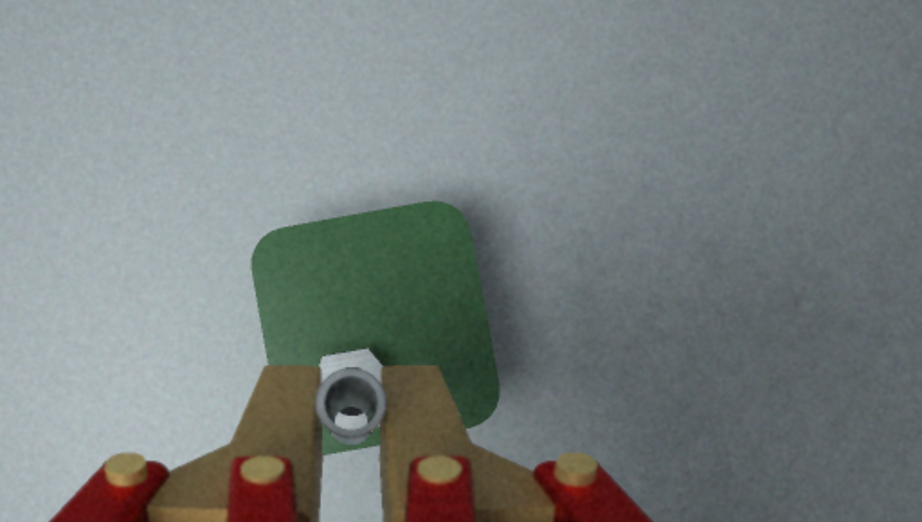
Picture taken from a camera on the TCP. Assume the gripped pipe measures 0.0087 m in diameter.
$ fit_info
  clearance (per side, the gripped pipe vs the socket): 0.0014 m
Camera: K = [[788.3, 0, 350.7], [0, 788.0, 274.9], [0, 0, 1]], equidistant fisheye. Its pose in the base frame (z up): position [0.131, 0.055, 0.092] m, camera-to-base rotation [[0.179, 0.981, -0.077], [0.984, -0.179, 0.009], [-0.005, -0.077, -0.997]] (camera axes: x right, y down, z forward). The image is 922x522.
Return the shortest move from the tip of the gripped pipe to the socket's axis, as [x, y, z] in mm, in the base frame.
[-4.2, 0.9, 0.0]
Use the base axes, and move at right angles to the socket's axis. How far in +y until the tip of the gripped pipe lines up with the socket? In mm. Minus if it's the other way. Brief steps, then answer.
Move right ≈ 0.1 mm, along [0.18, 0.98, 0.00]
Move down in the image ≈ -4.3 mm, along [0.98, -0.18, 0.00]
y: 0.1 × 0.98 + -4.3 × -0.18 = 0.9 mm
Answer: 0.9
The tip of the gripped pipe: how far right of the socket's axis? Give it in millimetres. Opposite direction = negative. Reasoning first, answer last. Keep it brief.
Tip at (351, 423), socket at (352, 391)
Gap along the axis ≈ 27.7 mm
Pushed straight in, it lands at (351, 410)
Its miss has a component of 0.5 px left
Scale that way ≈ 4.31 px/mm
Offset = 0.5 / 4.31 = 0.1 mm
Answer: -0.1
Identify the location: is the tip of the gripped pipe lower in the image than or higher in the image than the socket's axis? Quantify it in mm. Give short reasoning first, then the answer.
Tip at (351, 423), socket at (352, 391)
Gap along the axis ≈ 27.7 mm
Pushed straight in, it lands at (351, 410)
Its miss has a component of 18.5 px down in the image
Scale that way ≈ 4.28 px/mm
Offset = 18.5 / 4.28 = 4.3 mm
Answer: Lower, 4.3 mm
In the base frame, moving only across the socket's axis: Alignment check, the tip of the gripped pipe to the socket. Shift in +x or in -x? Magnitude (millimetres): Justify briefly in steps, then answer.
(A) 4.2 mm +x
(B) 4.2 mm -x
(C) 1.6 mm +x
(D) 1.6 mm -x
Move right ≈ 0.1 mm, along [0.18, 0.98, 0.00]
Move down in the image ≈ -4.3 mm, along [0.98, -0.18, 0.00]
x: 0.1 × 0.18 + -4.3 × 0.98 = -4.2 mm
Answer: B
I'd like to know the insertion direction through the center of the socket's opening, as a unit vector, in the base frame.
[0.00, 0.00, -1.00]
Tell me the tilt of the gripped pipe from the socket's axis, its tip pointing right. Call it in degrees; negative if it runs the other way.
0
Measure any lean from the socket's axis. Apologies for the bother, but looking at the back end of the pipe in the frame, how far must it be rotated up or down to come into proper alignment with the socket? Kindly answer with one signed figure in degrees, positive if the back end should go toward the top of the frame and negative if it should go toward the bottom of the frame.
-9°
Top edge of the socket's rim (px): (352, 366)
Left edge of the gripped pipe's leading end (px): (329, 423)
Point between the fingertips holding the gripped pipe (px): (351, 416)
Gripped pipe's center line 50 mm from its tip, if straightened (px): (349, 463)
